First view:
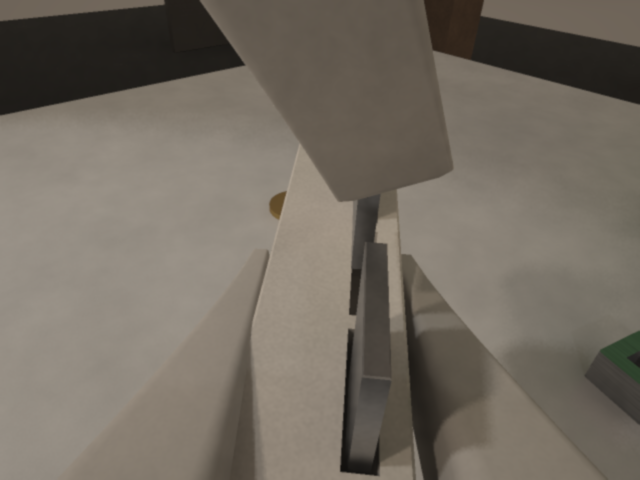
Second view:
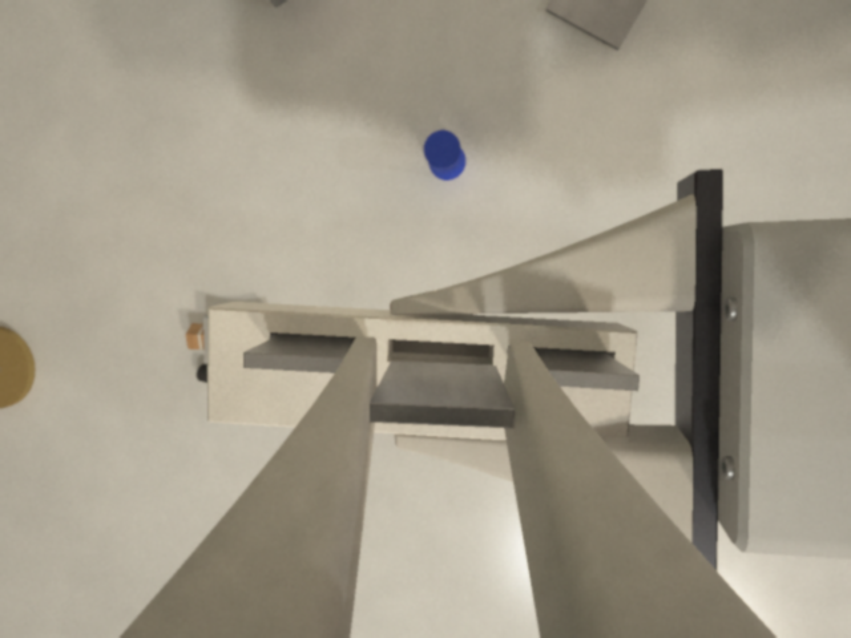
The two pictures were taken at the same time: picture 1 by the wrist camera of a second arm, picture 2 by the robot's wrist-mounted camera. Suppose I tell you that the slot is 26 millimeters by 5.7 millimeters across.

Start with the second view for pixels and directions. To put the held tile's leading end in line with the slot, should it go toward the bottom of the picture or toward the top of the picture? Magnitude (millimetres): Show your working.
Tip at (443, 370), slot at (440, 353)
Gap along the axis ≈ 11.9 mm
Pushed straight in, it lands at (443, 361)
Its miss has a component of 7.6 px toward the bottom of the picture
Scale that way ≈ 4.04 px/mm
Offset = 7.6 / 4.04 = 1.9 mm
=> Up, 1.9 mm
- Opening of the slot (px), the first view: (364, 269)
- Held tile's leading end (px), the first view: (360, 228)
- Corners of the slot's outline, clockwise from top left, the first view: (353, 230), (377, 232), (378, 317), (348, 315)
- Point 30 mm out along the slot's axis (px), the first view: (380, 143)
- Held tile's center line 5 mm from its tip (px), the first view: (363, 207)
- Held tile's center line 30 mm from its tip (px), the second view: (441, 403)
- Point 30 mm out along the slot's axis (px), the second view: (438, 379)
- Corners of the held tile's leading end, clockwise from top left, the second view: (390, 361), (496, 365), (495, 380), (390, 375)
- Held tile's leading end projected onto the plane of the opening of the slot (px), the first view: (356, 271)
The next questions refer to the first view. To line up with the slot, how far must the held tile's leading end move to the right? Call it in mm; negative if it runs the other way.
1.8
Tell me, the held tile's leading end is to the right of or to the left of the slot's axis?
Left
